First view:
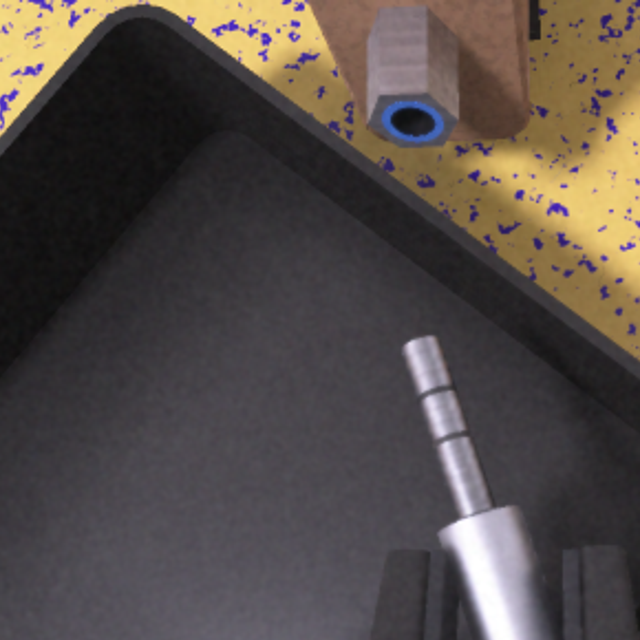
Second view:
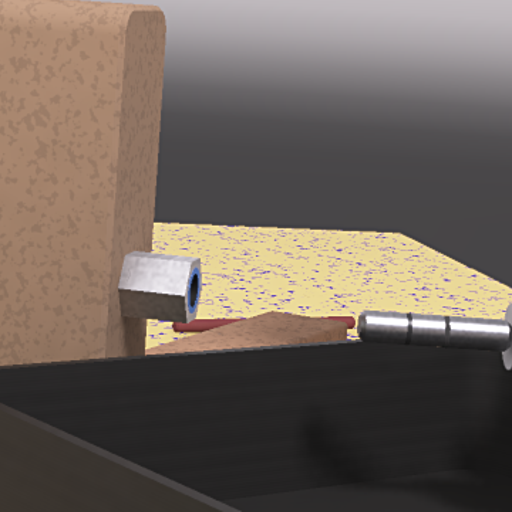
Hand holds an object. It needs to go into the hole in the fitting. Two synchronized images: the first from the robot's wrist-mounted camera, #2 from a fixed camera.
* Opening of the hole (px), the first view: [413, 122]
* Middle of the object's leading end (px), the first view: [418, 340]
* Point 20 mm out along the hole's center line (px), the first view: [413, 244]
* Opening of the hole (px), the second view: [193, 290]
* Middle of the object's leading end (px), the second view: [359, 325]
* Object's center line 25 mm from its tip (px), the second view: [484, 334]
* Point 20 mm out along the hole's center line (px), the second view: [290, 301]
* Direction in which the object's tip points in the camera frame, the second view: [-1.00, -0.07, -0.03]
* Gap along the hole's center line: 34.0 mm
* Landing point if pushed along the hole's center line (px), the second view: [192, 306]
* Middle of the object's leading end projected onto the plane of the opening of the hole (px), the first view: [417, 135]
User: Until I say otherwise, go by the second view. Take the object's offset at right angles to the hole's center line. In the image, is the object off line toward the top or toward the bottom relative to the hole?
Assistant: Toward the bottom
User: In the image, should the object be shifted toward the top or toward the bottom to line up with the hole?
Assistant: Toward the top
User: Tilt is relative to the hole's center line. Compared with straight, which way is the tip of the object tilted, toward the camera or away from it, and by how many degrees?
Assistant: Toward the camera, 18°
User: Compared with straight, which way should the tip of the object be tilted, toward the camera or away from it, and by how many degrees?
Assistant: Away from the camera, 18°
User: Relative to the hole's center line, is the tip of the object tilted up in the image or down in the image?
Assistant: Down
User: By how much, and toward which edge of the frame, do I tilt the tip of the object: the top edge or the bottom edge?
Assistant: 2° toward the top edge
